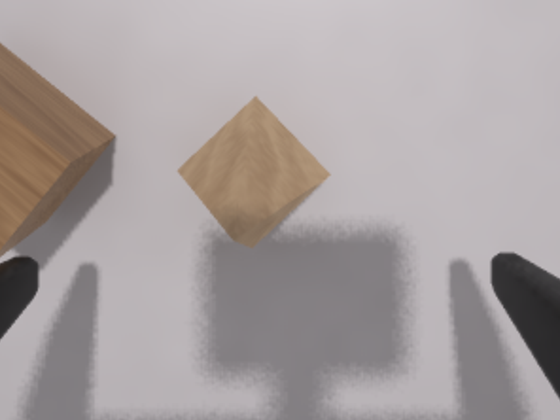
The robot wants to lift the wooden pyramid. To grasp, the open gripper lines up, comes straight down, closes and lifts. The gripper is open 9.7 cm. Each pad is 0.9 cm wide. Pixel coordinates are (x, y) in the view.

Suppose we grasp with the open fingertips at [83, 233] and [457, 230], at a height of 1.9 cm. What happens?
It slips out as the fingers close.
